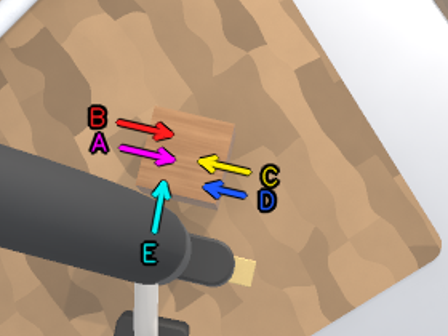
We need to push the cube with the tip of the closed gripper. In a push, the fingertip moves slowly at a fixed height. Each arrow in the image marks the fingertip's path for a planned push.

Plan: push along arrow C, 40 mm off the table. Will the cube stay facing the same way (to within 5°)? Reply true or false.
true
